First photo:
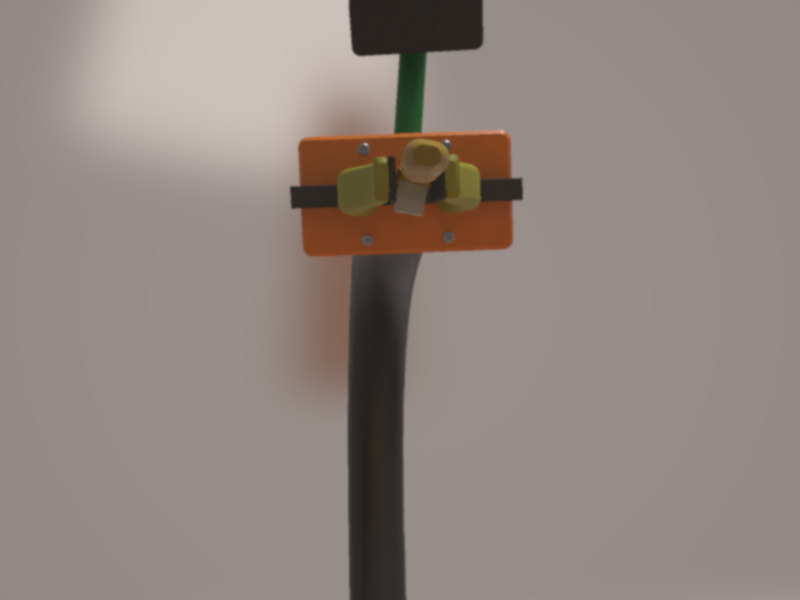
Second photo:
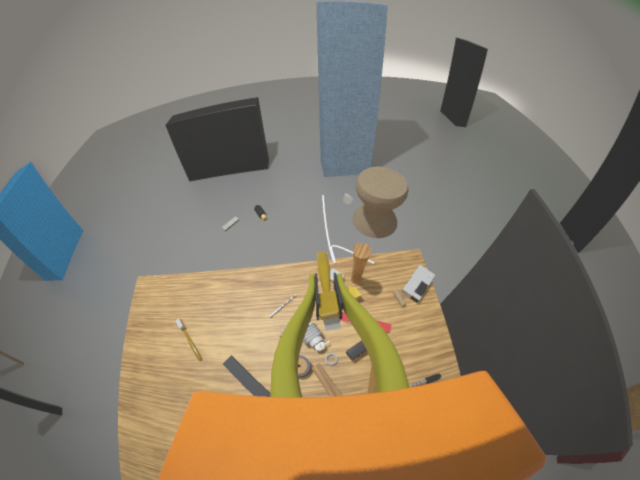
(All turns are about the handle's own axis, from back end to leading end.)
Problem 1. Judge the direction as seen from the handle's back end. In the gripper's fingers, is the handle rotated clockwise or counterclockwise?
Counterclockwise
